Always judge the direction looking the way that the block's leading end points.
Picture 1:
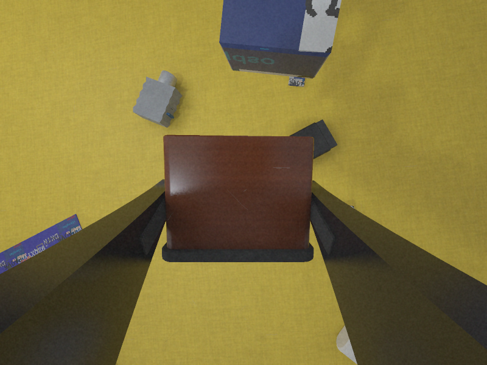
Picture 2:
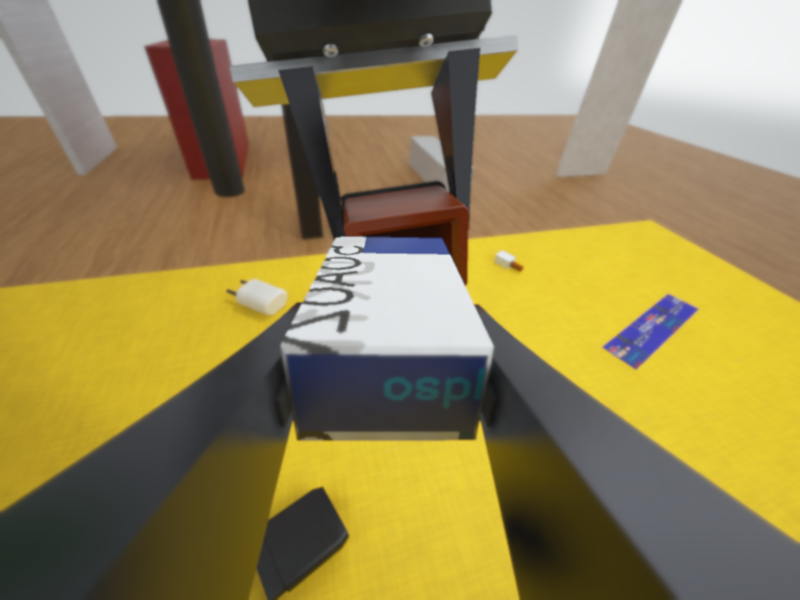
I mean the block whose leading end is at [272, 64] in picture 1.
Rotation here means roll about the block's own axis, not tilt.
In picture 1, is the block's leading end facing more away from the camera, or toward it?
Toward
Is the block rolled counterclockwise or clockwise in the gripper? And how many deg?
0°
